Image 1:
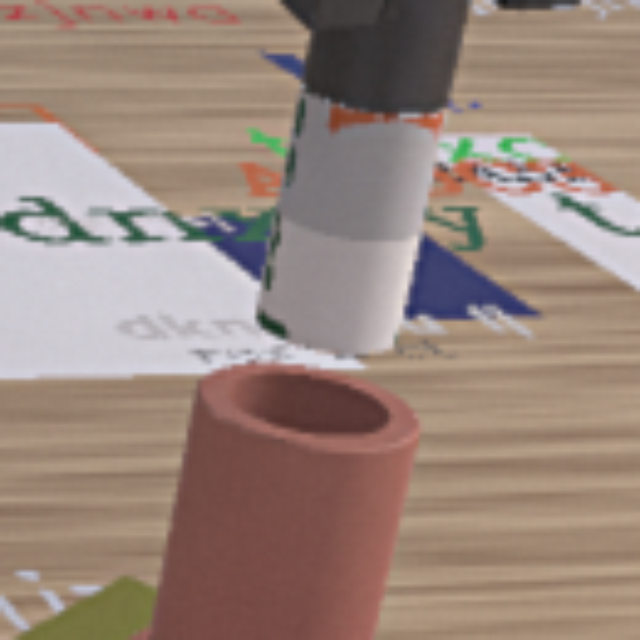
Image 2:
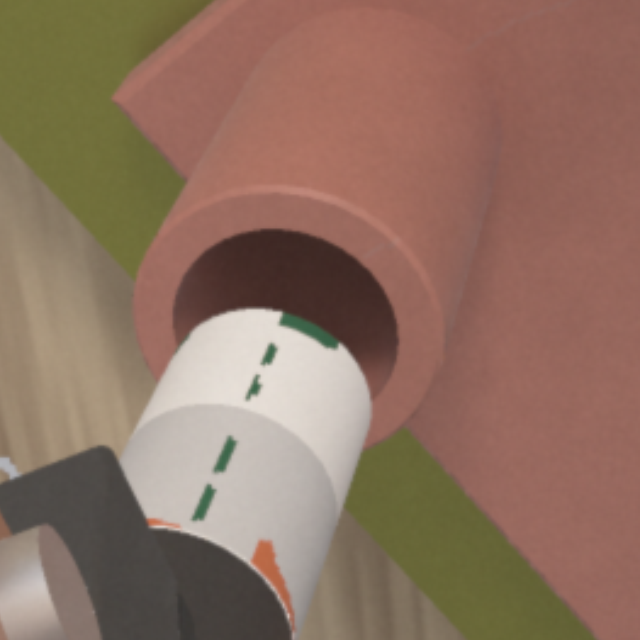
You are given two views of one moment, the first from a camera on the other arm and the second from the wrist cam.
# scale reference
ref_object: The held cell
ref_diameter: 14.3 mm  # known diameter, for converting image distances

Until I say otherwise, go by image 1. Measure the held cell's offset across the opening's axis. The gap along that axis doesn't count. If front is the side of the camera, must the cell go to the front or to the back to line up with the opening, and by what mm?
To the back, 0.8 mm.
